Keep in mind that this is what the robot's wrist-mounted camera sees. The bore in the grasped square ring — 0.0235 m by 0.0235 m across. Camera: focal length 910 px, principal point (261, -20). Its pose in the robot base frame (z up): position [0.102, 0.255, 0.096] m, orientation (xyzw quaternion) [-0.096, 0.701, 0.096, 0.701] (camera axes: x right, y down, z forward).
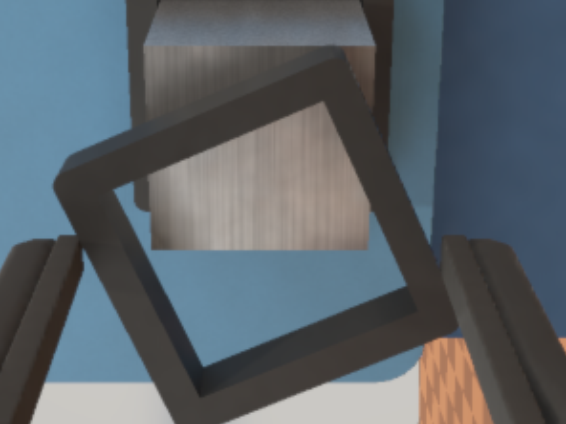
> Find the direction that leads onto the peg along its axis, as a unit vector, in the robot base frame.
[1.00, 0.00, 0.00]
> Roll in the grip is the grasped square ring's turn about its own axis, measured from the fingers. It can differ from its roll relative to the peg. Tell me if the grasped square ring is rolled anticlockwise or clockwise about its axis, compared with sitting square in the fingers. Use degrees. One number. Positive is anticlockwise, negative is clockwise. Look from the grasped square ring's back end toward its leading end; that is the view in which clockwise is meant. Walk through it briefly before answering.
Across its leading end, its midline runs from (125, 285) to (398, 173)
Square in the fingers, that would run from (110, 229) to (409, 230)
So it's rolled about 24° anticlockwise
=> 24
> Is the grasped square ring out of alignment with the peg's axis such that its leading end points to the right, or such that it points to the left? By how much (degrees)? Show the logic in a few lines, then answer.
Leading end at (259, 230)
10 mm back along its center line: (259, 280)
If it were straight, that would be at (259, 288)
The difference has a component of 0.4 px to the left
At about 10.93 px/mm, that's 0.4 / 10.93 = 0.0 mm
Its back end leans asin(0.0 / 10) = 0° that way
=> 0 degrees
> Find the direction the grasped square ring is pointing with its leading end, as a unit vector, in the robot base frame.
[1.00, 0.08, 0.00]
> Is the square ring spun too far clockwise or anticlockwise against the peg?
anticlockwise
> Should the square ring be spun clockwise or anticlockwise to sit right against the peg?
clockwise
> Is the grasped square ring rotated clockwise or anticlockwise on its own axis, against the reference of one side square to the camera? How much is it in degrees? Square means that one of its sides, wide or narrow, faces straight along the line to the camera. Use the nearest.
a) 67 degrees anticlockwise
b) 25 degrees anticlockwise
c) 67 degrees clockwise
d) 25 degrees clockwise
b
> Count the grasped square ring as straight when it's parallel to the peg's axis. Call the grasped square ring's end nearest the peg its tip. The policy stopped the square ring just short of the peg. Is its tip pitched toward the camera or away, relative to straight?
Its tip is pitched away from the camera.
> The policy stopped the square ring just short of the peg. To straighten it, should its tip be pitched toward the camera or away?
Its tip should be pitched toward the camera.
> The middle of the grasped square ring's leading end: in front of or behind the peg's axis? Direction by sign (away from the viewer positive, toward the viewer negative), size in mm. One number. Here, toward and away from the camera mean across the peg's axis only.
7.9
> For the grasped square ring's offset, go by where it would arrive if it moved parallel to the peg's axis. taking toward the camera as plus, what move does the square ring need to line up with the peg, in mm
+7.9 mm
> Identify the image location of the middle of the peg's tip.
(259, 151)
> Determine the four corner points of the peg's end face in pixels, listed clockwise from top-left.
(143, 46), (375, 46), (368, 250), (151, 250)
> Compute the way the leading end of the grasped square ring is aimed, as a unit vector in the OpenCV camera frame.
[0.00, -0.19, 0.98]
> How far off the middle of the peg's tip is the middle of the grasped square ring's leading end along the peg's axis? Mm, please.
1.7 mm
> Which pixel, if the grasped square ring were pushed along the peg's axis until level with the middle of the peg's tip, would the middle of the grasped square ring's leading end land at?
(259, 221)
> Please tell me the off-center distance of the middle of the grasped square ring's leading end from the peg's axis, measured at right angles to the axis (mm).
7.9 mm
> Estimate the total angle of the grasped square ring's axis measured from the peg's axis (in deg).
5 degrees
